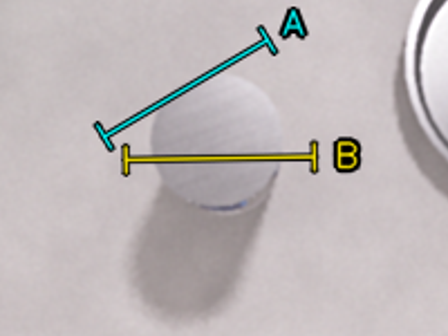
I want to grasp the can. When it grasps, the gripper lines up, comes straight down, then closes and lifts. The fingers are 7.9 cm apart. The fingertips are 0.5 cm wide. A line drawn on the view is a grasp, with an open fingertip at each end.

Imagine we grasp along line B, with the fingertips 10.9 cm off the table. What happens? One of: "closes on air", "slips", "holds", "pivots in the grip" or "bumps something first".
holds
